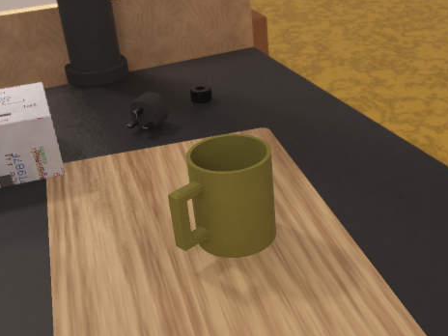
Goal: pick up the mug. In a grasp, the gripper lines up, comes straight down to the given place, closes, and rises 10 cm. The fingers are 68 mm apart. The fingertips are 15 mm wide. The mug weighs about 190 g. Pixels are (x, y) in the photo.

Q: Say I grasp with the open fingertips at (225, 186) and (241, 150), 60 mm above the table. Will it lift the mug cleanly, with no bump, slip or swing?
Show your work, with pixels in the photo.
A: Way in: clear.
The fingers overlap it by 25 mm from their tips.
Width at the pads: 4 mm
Once gripped, the pads press on it head-on.
Weight: about 190 g
Center of mass: (228, 203), 39 mm horizontally from the middle of where it's gripped
The pads can hold that.
Answer: Yes.
